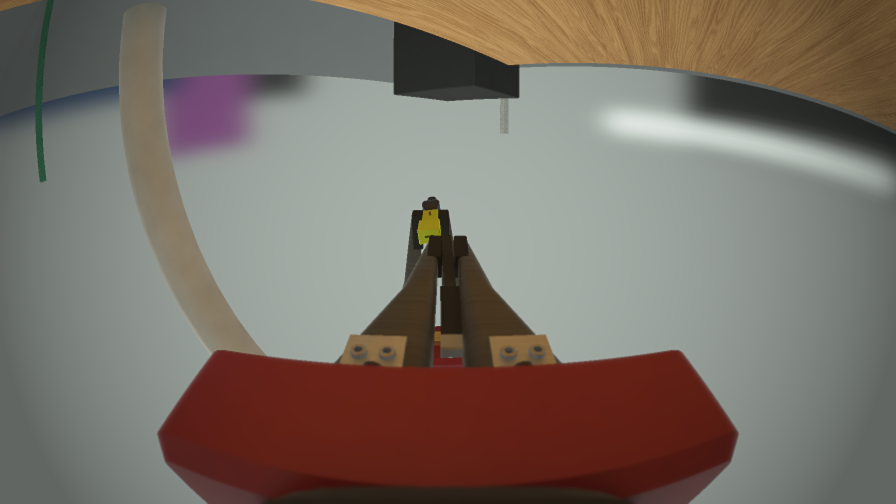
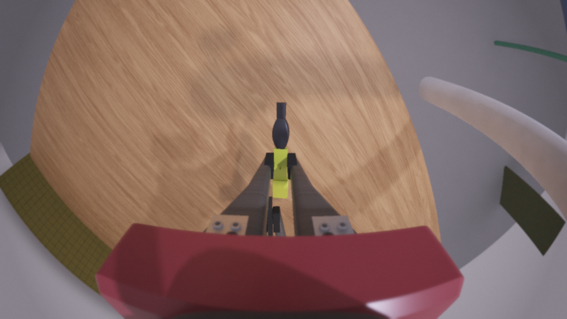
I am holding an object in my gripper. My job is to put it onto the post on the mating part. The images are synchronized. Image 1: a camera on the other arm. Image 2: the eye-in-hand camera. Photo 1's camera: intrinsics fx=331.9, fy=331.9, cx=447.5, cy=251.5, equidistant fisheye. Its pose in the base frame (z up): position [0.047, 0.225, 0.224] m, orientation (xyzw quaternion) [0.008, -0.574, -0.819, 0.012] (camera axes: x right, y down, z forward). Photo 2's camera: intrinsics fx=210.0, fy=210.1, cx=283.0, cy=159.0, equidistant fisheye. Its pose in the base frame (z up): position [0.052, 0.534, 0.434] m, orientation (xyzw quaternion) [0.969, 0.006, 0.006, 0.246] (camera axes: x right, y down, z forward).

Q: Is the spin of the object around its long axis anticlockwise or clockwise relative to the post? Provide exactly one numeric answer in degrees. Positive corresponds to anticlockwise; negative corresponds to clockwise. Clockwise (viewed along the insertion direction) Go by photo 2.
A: -6
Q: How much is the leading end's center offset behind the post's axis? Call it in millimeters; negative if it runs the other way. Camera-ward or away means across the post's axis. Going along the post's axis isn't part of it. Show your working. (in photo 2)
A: Photo 2: leading end at (280, 195), post at (269, 196)
Photo 1: leading end at (429, 236), post at (446, 236)
Let g be the gap along the axis, d the offset away from photo 2's camera, and s the offset to the right in photo 2
s ≈ 10.2 mm
In photo 2 it looks 1.0 mm out along the axis: 0.83 g + 0.56 d - 0.02 s = 1.0
In photo 1 it looks 0.4 mm out along the axis: 0.37 g + 0.92 d + 0.08 s = 0.4
Solving: g = 2.4 mm, d = -1.4 mm
Final answer: -1.4
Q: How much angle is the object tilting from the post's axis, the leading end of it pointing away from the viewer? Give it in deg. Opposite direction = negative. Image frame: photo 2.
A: 0
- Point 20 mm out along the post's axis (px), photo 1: (445, 224)
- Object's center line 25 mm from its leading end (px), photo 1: (430, 222)
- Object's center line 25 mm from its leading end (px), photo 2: (280, 171)
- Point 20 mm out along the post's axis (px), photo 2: (268, 178)
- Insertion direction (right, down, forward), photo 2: [-0.01, 0.91, 0.40]
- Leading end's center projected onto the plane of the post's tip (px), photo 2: (280, 197)
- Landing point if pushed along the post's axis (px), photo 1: (429, 238)
